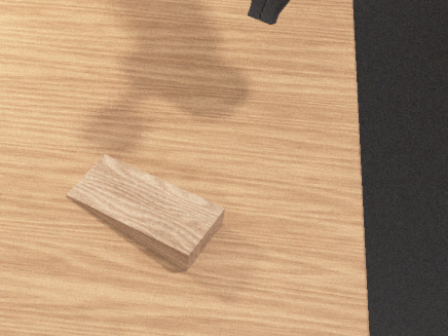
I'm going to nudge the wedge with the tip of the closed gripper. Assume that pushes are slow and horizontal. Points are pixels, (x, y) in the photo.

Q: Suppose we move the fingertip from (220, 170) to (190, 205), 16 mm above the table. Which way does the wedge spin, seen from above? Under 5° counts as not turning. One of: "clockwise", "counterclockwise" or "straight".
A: clockwise
